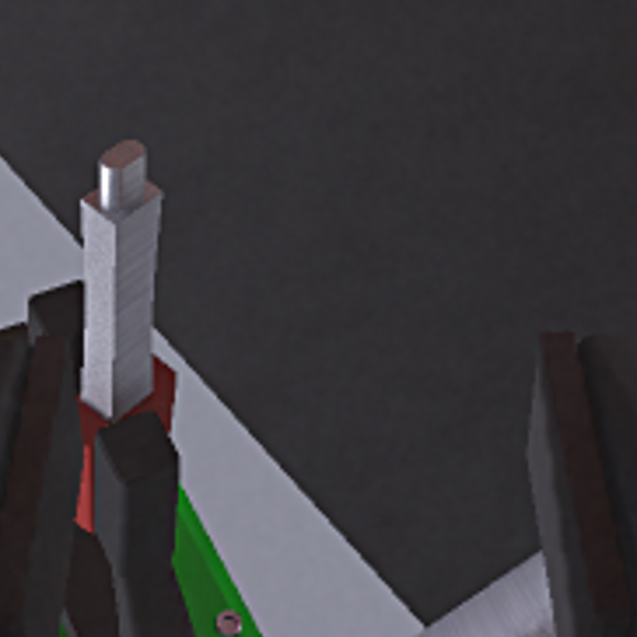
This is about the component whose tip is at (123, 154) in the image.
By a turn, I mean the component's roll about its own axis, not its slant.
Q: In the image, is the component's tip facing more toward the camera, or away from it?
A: Toward
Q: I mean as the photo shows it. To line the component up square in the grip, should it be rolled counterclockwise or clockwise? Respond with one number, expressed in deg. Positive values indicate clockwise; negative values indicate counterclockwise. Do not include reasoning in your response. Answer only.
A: +21
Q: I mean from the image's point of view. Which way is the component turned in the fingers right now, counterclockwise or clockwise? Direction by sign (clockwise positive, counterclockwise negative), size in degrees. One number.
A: -21
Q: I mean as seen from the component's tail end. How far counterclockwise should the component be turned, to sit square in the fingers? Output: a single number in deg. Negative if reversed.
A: +21
